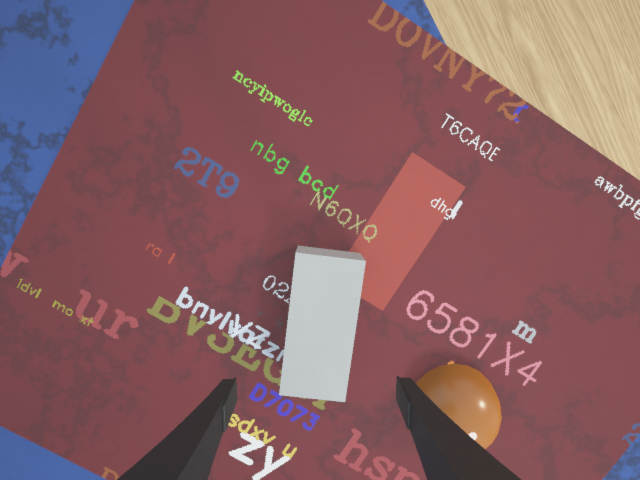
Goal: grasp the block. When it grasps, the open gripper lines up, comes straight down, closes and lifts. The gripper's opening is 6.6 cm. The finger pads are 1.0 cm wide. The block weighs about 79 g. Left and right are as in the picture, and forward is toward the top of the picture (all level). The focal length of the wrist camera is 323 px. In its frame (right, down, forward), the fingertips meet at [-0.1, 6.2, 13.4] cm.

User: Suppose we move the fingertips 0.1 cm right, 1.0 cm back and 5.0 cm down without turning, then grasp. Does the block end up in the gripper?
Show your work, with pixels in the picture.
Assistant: Open fingertips: [261, 353] and [376, 352]
Their height above the table: 2.9 cm
Way in: clear.
Between the pads: nothing. They close 0.4 cm short of it.
Answer: No.
